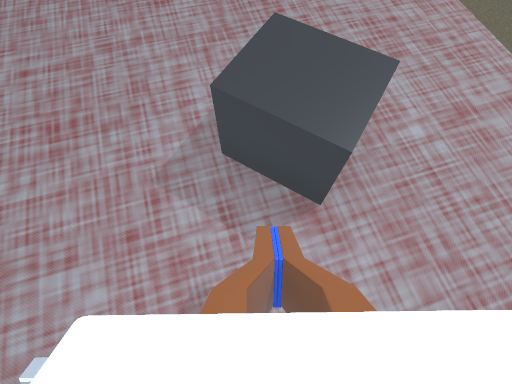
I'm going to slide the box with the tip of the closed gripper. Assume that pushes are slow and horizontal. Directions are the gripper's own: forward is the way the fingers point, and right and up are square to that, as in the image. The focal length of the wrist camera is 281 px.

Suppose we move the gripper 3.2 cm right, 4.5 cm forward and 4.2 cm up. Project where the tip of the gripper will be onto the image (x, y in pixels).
(327, 135)

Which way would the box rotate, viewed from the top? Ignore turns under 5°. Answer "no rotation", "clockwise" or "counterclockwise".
counterclockwise
